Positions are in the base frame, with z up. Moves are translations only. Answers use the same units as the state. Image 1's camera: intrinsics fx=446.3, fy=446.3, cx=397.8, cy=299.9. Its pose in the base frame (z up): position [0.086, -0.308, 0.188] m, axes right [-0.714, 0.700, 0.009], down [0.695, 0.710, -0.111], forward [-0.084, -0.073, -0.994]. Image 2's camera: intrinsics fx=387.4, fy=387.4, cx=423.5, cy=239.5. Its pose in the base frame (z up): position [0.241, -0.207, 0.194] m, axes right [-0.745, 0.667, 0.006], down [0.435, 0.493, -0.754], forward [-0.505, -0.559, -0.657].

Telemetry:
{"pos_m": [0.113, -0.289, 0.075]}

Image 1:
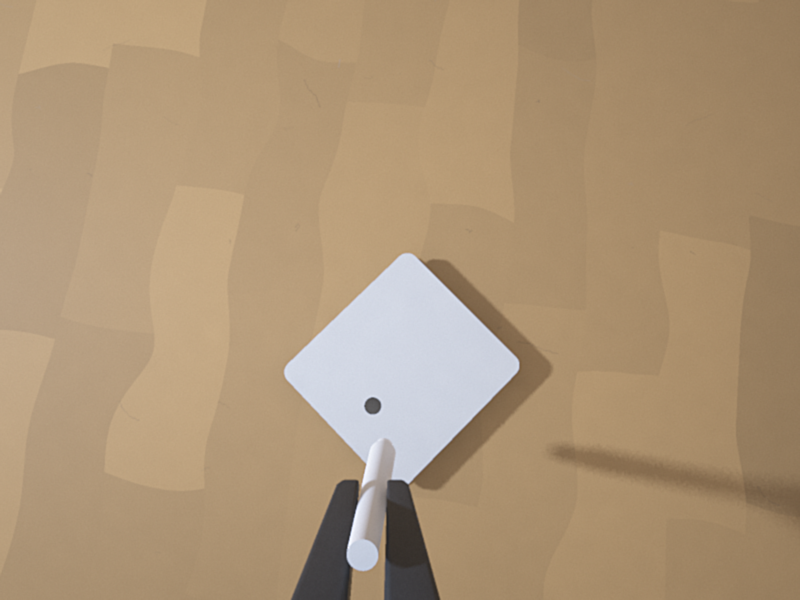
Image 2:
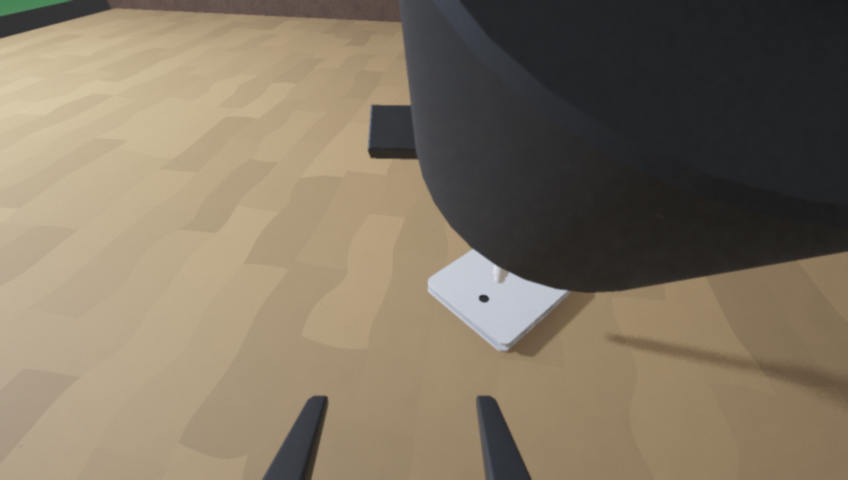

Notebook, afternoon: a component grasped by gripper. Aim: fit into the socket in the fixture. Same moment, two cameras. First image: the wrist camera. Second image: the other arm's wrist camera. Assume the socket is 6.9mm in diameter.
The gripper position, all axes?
[0.113, -0.289, 0.075]
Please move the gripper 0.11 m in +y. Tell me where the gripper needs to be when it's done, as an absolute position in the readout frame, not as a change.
[0.113, -0.179, 0.075]
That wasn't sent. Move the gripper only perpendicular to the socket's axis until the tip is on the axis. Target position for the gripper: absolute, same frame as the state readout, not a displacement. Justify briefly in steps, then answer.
Now at [0.113, -0.289, 0.075]
Move by [-0.003, -0.011, 0.000]
x: 0.113 - 0.003 = 0.110
y: -0.289 - 0.011 = -0.300
z: 0.075 + 0.000 = 0.075
Answer: [0.110, -0.300, 0.075]
